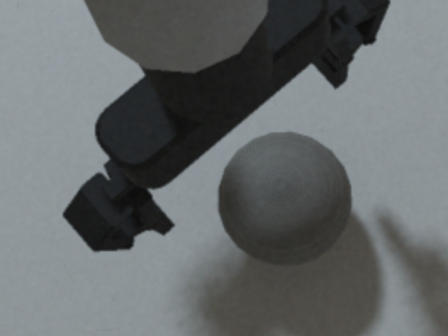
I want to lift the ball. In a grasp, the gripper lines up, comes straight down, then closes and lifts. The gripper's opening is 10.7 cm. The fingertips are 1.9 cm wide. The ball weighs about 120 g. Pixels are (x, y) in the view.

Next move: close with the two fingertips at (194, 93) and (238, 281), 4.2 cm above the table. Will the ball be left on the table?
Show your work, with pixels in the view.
Way in: clear.
The fingers overlap it by 2.2 cm from their tips.
They only catch its edge, so the first finger pushes it aside.
Answer: Yes
